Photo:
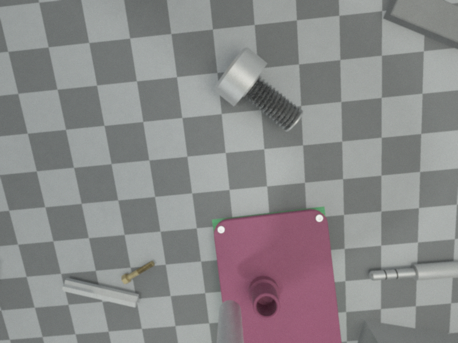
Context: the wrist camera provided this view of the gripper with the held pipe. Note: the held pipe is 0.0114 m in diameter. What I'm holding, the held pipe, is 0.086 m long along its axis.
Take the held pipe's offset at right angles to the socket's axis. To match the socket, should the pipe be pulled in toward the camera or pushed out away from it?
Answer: Pushed out
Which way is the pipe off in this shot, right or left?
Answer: It's off to the left.
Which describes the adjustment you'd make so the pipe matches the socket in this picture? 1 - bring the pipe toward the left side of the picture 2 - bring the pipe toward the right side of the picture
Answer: 2
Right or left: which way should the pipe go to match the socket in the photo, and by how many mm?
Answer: Right, 20 mm
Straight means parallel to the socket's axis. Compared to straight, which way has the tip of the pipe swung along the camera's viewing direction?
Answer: Away from the camera
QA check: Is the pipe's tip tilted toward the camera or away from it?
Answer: The tip is tilted 1.9° away from the camera.
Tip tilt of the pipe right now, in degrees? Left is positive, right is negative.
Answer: +1.9°
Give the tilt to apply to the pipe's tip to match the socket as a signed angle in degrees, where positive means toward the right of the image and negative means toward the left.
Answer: +1.9°
